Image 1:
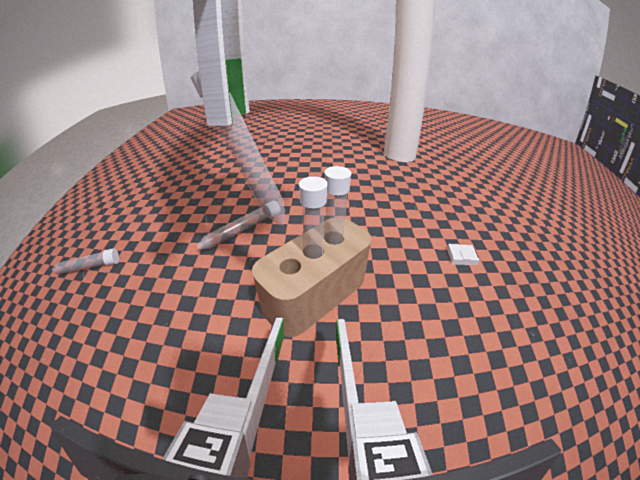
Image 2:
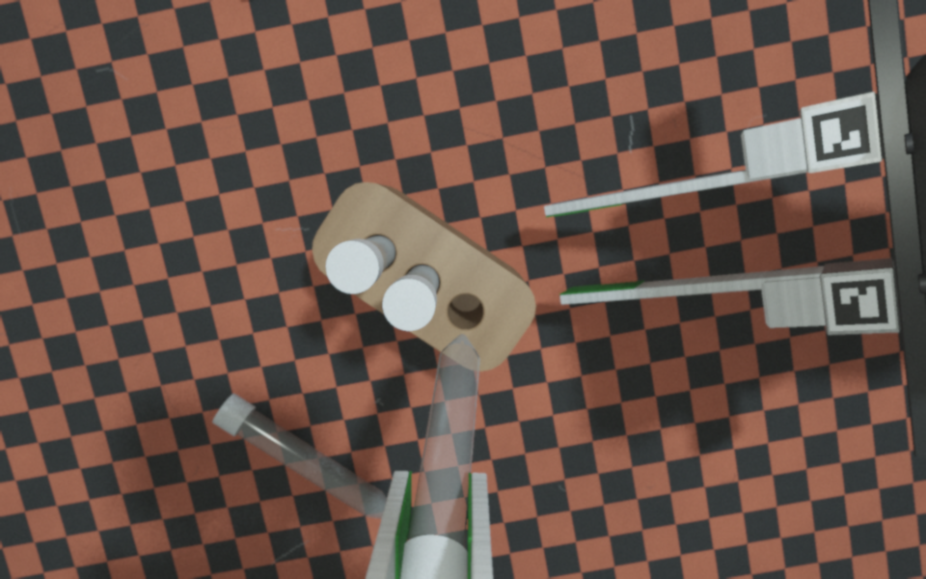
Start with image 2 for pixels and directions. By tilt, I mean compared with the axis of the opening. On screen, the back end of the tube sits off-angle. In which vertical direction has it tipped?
Down
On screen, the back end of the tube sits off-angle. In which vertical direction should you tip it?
Up
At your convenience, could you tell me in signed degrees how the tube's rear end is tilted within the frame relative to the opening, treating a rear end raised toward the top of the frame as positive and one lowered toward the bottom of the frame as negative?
-24°
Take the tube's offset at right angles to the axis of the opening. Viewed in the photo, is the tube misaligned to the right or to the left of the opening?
Left
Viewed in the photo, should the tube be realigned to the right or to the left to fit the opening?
Right
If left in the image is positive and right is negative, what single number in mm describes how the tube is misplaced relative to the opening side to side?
+0.8 mm
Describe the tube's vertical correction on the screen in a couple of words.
Move it up
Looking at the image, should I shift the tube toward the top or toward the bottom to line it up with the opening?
Shift it toward the top of the image.
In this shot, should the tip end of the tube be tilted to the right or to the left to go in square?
It should be tilted to the left.
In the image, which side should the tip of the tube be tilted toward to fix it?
Left
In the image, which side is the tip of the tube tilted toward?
Right
